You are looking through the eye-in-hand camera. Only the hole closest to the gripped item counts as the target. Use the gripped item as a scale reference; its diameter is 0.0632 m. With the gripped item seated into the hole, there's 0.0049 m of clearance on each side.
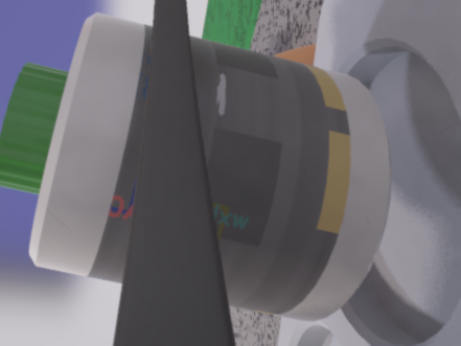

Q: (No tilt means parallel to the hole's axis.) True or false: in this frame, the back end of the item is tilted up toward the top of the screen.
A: True
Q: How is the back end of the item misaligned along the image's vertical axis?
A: Tilted up
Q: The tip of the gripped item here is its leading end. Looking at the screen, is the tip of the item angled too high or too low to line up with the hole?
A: Too low
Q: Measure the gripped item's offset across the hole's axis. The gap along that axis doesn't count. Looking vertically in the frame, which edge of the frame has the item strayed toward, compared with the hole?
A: The bottom edge
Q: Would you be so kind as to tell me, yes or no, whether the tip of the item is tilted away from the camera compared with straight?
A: Yes
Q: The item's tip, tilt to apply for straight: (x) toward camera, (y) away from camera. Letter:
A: x
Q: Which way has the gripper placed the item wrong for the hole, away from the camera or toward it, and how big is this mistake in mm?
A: Away from the camera, 1.5 mm.
